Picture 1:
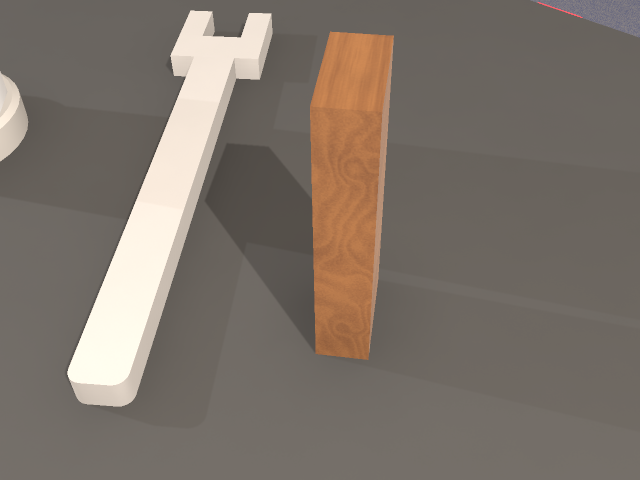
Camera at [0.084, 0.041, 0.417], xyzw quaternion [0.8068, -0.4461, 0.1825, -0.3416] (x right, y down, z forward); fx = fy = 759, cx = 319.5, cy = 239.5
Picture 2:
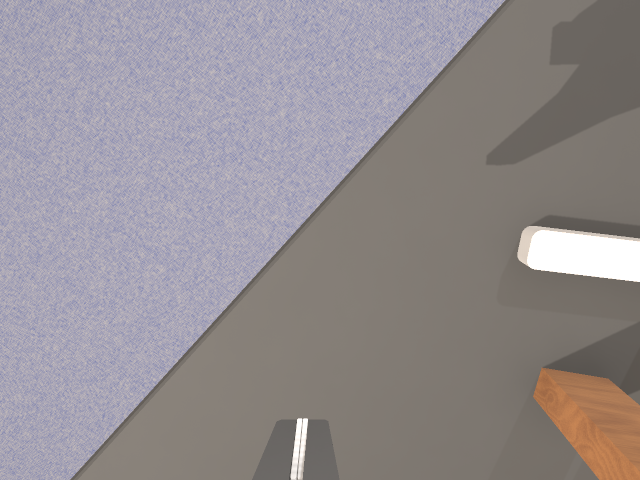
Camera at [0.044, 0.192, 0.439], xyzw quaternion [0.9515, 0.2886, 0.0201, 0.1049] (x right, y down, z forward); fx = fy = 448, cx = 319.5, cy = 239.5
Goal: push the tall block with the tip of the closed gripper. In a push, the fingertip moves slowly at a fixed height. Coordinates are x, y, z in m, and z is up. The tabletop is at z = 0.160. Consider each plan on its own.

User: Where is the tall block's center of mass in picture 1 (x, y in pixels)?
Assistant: [350, 210]

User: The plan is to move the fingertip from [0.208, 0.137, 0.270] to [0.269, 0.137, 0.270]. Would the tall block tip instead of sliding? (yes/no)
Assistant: yes

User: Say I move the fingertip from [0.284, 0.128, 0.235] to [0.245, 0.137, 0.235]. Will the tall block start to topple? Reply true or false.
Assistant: true
